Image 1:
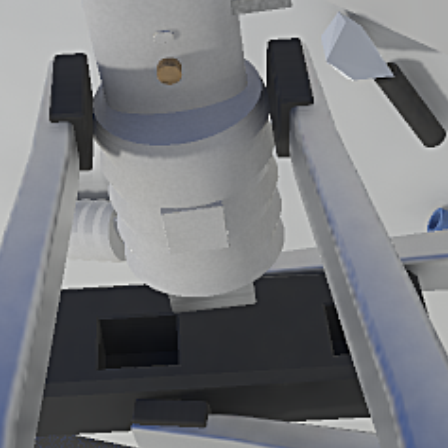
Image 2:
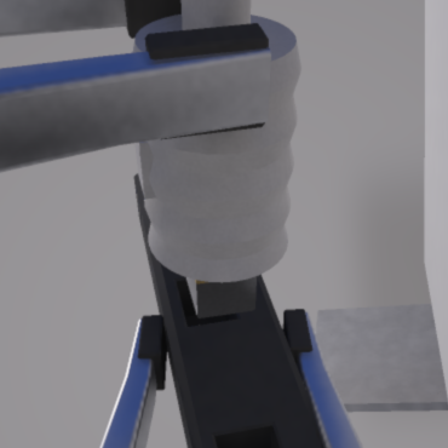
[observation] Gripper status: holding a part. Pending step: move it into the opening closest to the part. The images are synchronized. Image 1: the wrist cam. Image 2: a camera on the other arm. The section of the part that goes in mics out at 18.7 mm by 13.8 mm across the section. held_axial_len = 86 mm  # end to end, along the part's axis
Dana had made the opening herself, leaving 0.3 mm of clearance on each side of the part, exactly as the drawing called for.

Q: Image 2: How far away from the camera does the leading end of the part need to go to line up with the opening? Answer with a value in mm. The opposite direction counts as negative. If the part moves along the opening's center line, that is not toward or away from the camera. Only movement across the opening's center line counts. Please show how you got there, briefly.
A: Image 2: tip at (218, 291), opening at (206, 298)
Image 1: tip at (212, 285), opening at (137, 340)
Let g be the gap along the axis, d the offset away from image 2's camera, and s the offset to the right in image 2
s ≈ 3.3 mm
In image 2 it looks 1.4 mm out along the axis: 0.72 g + 0.69 d - 0.01 s = 1.4
In image 1 it looks 18.6 mm across the axis (right is positive): -0.96 d + 0.28 s = 18.6
Solving: g = 19.6 mm, d = -18.4 mm
So: +18.4
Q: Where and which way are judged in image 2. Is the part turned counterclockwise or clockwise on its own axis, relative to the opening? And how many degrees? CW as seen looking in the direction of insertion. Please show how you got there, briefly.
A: Across its tip, its midline runs from (192, 295) to (244, 288)
Matched to the opening, that would run from (192, 295) to (244, 288)
So it's rolled about 0°
So: 0°
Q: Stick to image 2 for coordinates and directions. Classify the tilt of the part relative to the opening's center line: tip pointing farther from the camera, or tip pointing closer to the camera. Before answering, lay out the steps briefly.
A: If it were straight, the part would be seen about 47° from end-on
It's seen about 52° from end-on
Its tail end leans 52 - 47 = 5° farther from the camera, so its tip points closer to the camera
So: Closer
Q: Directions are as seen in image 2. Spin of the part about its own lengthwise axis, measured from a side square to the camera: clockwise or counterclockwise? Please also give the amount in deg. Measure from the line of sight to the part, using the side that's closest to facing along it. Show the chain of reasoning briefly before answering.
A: Across its tip, its midline runs from (192, 295) to (244, 288)
Square to the camera, that would run from (191, 292) to (245, 291)
So it's rolled about 11° counterclockwise
So: Counterclockwise, 11°
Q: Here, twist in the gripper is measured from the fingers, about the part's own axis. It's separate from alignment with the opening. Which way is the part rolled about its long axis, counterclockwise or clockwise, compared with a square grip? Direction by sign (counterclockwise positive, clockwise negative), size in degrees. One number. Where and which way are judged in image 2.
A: 0
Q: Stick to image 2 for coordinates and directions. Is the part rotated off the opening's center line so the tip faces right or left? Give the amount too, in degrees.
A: 0°
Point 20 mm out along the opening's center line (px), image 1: (130, 289)
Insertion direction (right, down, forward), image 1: [0.07, 0.74, 0.67]
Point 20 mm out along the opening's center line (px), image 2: (204, 243)
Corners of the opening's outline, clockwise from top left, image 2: (176, 279), (223, 272), (238, 317), (187, 325)
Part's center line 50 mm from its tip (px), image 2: (215, 82)
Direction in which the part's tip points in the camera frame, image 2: [0.01, 0.73, 0.69]
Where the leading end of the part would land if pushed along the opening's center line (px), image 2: (219, 345)
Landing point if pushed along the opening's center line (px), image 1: (214, 335)
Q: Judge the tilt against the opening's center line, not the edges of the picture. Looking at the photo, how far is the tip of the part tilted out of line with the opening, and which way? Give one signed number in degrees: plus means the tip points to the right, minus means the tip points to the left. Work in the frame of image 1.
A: 5°
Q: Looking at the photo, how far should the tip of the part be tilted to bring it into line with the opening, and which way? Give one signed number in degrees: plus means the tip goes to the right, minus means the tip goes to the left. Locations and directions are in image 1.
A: -5°
